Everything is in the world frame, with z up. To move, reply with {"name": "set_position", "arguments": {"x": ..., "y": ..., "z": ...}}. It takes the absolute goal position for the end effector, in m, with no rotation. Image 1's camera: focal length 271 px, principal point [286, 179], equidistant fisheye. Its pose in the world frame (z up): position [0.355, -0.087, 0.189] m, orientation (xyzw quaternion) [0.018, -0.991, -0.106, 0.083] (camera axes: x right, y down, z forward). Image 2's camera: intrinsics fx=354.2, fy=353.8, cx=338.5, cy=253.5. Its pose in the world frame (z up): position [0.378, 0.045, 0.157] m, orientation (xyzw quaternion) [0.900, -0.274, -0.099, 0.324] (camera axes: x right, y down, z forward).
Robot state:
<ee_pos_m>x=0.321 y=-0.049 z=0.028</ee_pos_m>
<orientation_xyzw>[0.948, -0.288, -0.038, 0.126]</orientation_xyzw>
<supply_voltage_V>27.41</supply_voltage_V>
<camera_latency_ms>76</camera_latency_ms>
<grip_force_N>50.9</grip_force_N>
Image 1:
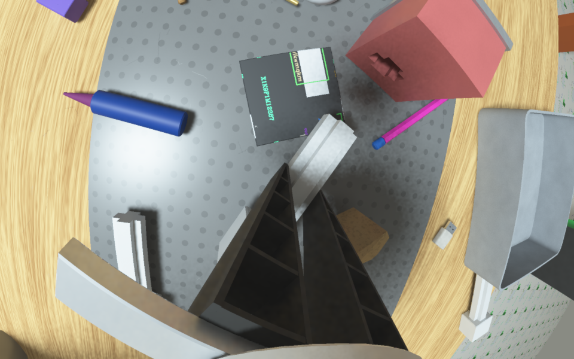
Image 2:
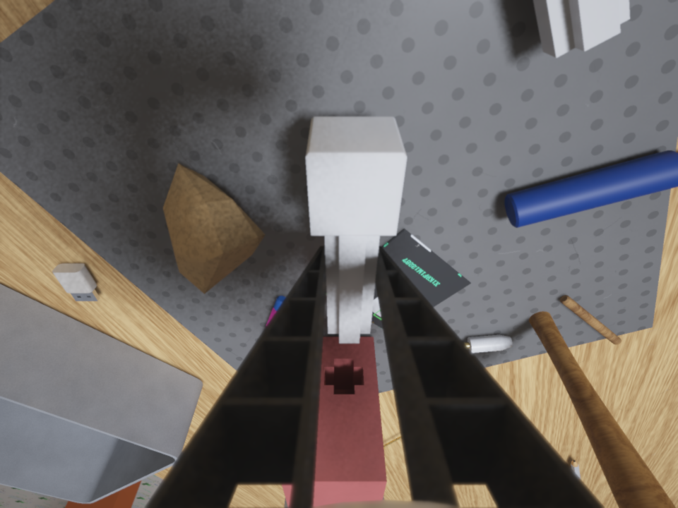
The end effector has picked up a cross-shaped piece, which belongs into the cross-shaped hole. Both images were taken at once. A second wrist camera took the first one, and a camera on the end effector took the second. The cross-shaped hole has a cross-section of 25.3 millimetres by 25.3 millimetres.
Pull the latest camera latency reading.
76 ms
